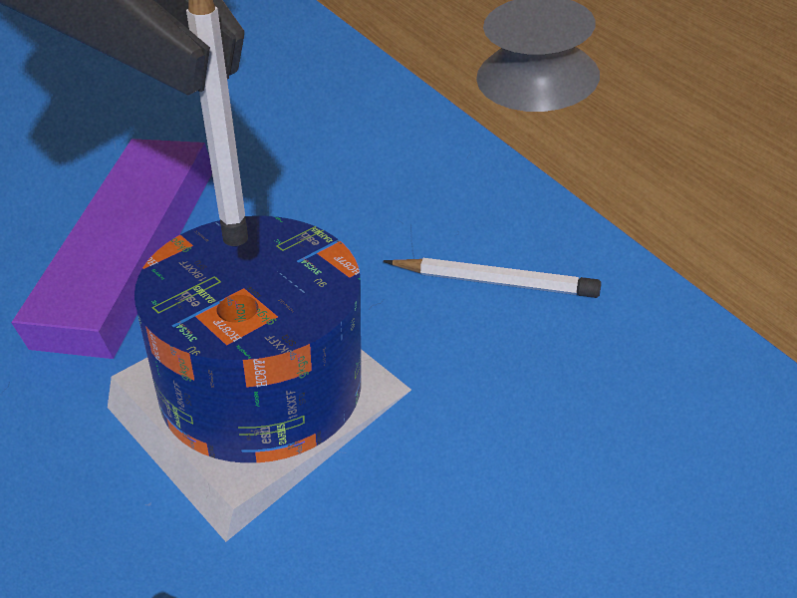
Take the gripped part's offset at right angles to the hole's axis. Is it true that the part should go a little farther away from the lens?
Yes
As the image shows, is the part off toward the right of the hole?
Yes
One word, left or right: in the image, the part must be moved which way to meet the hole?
left
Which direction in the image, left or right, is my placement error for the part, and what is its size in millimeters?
Right, 2.2 mm
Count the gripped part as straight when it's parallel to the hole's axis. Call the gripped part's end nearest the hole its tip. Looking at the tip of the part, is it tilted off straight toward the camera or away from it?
Away
